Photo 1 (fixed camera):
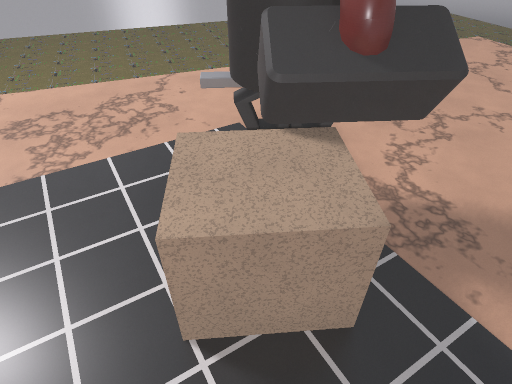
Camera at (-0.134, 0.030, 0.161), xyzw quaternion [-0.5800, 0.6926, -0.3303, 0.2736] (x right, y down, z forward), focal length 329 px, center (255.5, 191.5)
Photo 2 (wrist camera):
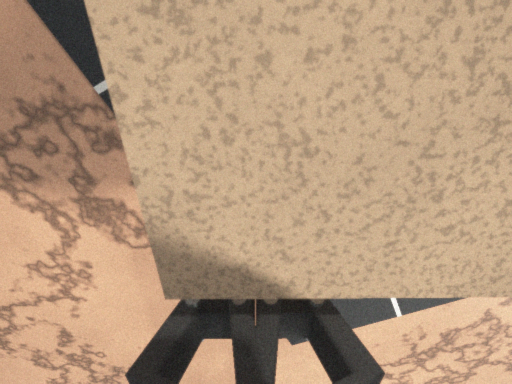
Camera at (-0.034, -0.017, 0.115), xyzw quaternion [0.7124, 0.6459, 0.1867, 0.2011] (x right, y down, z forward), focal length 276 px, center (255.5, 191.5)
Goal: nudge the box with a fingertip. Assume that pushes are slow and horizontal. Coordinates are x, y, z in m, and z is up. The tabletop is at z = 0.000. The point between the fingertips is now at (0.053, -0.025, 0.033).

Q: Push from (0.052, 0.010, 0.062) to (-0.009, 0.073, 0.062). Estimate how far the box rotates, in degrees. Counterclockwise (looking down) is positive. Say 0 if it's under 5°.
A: 37

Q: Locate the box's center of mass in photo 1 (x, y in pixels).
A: (263, 227)
